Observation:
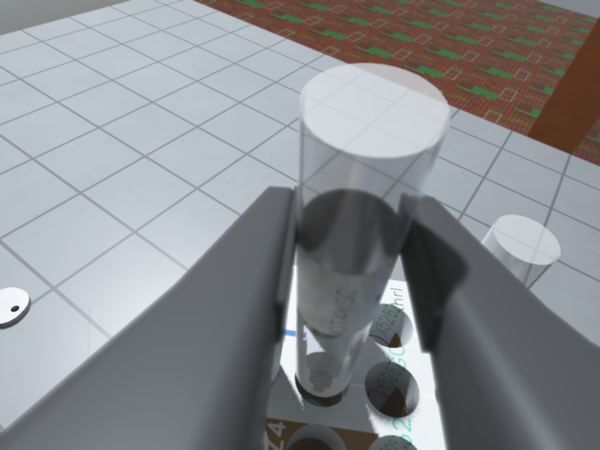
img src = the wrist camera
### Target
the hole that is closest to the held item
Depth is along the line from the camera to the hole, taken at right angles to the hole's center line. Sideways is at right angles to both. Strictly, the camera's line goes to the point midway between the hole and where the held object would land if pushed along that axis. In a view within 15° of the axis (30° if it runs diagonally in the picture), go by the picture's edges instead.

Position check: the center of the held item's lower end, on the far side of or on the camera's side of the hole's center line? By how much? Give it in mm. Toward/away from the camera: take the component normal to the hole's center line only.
Camera's side, 0.3 mm
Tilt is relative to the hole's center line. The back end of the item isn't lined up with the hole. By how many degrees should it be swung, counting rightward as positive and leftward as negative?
+3°
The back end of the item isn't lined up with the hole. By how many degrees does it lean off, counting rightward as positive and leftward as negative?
-3°
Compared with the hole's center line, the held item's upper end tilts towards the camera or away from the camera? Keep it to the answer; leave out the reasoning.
Towards
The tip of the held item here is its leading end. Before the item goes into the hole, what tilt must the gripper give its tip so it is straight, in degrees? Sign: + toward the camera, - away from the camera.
+7°
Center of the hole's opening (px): (322, 378)
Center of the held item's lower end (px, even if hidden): (323, 367)
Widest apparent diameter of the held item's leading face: 53 px
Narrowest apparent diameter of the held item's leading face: 50 px
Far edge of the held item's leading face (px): (331, 344)
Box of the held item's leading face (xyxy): [298, 342, 348, 394]
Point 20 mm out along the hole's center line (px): (330, 353)
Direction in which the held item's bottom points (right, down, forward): [-0.02, 0.61, 0.79]
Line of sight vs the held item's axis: 18 degrees
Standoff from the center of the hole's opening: 9.0 mm
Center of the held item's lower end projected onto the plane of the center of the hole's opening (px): (319, 378)
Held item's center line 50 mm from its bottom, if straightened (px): (351, 287)
